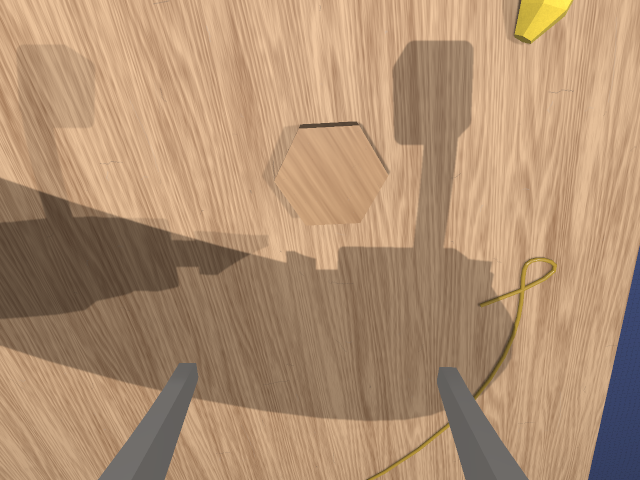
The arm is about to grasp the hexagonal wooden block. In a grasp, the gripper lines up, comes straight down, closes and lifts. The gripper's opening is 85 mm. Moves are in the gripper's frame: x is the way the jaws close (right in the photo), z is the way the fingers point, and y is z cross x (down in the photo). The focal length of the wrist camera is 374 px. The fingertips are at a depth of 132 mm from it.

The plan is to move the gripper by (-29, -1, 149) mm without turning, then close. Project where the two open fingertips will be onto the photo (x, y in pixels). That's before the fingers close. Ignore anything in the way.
(220, 216) and (339, 218)

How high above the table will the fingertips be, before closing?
7 mm

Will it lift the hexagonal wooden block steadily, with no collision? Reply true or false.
false
